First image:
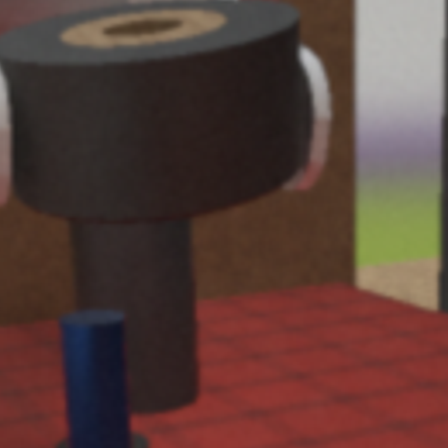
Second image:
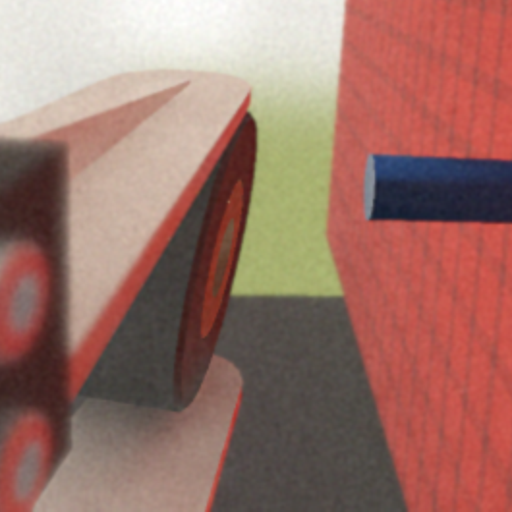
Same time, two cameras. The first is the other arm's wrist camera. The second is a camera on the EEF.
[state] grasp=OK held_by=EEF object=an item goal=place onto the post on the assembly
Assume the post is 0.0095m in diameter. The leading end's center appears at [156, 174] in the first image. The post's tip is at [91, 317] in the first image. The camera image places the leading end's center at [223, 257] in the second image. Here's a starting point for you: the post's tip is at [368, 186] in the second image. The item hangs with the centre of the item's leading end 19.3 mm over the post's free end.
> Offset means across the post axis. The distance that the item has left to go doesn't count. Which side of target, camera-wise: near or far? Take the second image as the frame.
Far.

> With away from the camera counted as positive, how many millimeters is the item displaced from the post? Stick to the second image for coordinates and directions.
3 mm

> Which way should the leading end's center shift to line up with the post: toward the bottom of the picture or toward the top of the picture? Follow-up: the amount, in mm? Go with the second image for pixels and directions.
Up, 10 mm

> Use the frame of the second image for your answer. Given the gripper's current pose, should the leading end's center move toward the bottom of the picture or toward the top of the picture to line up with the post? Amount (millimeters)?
Up, 10 mm

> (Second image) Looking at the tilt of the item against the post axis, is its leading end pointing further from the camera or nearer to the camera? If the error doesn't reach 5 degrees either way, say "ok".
Nearer

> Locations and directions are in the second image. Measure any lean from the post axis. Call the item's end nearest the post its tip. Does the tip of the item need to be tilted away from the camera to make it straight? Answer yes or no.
yes

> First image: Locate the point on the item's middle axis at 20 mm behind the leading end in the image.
[143, 28]

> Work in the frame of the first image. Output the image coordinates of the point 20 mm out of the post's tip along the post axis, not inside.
[82, 176]

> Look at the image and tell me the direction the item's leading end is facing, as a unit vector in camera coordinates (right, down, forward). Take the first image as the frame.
[0.11, 0.88, 0.46]

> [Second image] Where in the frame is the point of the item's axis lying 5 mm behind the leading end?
[187, 250]

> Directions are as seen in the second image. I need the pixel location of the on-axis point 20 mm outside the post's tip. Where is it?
[223, 181]

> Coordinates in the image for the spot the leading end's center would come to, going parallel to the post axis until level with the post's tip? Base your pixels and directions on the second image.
[362, 259]

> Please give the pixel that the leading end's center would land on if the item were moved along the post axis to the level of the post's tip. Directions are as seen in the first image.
[162, 308]
